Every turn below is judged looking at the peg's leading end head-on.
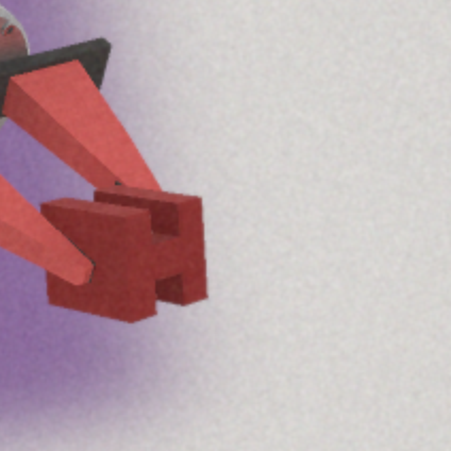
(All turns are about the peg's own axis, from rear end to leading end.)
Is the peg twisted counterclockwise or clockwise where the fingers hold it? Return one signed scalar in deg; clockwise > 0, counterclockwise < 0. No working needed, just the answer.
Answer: 4.4

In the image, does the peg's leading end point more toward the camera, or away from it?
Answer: Toward
